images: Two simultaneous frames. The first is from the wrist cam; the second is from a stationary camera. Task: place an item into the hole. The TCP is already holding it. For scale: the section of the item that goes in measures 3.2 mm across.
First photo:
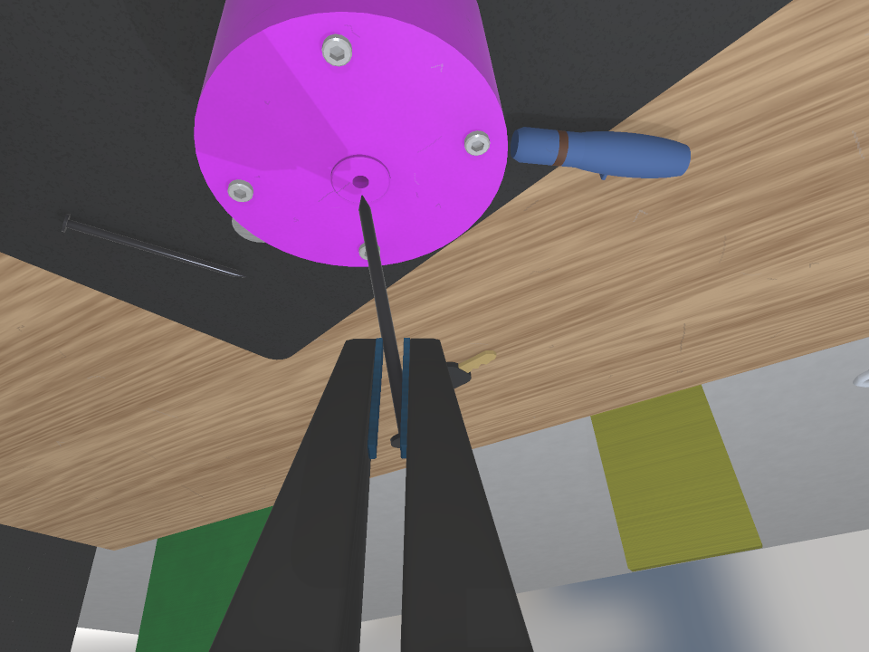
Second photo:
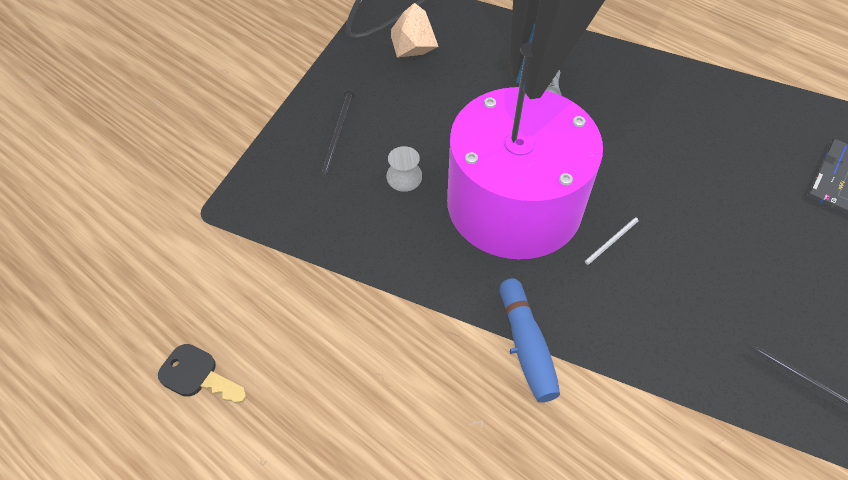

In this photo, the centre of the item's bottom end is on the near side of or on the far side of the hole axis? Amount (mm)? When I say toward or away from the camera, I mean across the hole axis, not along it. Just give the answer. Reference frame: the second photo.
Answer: Near side, 2 mm
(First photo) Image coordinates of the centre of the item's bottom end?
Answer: (362, 195)
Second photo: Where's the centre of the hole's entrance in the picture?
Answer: (519, 142)
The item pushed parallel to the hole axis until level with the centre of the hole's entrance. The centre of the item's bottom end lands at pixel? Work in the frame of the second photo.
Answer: (513, 144)
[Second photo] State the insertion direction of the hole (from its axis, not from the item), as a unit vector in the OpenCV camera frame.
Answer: [-0.01, 0.56, 0.83]
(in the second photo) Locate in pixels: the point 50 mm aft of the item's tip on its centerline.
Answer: (524, 79)
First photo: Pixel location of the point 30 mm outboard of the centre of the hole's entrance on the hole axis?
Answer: (360, 268)
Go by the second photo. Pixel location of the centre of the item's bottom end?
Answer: (513, 142)
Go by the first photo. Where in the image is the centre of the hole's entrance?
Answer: (360, 182)
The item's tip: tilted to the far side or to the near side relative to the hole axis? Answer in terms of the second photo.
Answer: Far side
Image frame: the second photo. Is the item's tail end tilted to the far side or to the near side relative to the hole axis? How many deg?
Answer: Near side, 9°
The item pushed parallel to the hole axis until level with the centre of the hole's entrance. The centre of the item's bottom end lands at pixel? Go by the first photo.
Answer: (362, 193)
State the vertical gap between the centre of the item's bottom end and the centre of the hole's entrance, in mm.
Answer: 1 mm
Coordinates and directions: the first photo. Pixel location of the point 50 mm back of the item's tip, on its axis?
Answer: (392, 359)
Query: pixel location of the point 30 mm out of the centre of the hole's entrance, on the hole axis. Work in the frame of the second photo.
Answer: (527, 99)
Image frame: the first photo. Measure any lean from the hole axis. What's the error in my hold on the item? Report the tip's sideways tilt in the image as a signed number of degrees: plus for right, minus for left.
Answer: -8°
